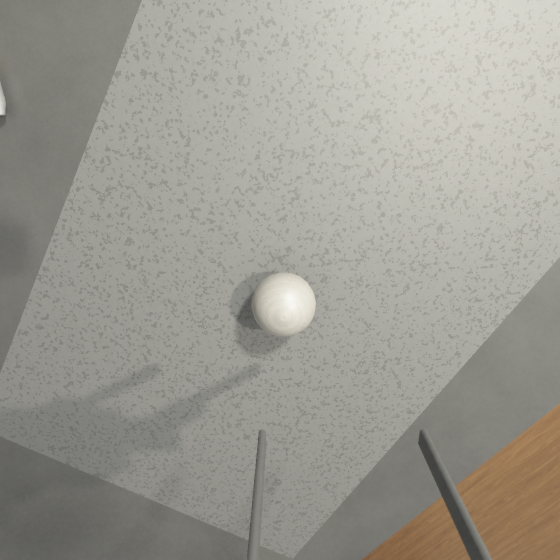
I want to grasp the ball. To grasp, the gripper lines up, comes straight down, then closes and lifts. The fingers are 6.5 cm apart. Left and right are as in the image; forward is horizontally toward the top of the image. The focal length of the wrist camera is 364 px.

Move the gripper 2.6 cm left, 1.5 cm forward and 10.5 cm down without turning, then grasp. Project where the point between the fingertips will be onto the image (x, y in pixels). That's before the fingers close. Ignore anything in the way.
(282, 306)

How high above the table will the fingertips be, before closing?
2.1 cm

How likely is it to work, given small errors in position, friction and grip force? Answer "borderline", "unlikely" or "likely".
likely
